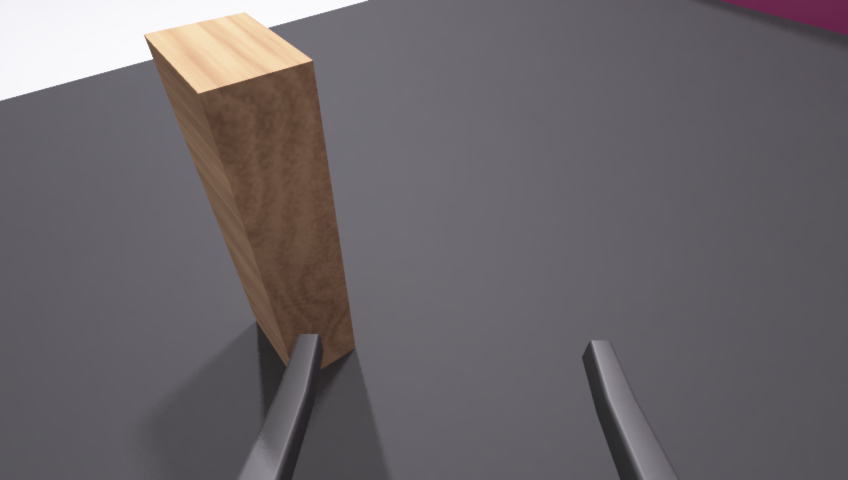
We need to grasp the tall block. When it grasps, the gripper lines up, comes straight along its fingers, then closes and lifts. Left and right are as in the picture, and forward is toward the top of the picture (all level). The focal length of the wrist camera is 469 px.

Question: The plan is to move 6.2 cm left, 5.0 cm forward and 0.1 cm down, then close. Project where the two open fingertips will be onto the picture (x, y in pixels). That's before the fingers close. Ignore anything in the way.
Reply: (165, 219) and (373, 224)

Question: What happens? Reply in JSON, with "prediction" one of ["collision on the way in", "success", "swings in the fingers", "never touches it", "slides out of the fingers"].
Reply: {"prediction": "success"}
